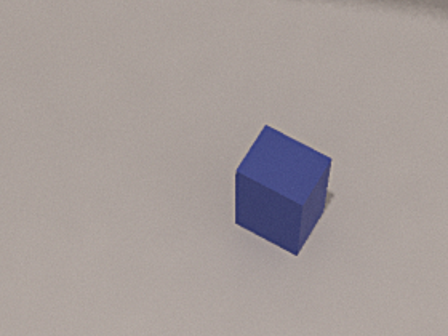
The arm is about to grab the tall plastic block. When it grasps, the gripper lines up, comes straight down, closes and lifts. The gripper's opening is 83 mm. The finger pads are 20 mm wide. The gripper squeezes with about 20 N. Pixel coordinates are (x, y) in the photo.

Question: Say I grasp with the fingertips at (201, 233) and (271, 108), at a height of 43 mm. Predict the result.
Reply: It's held firmly, and lifts cleanly.
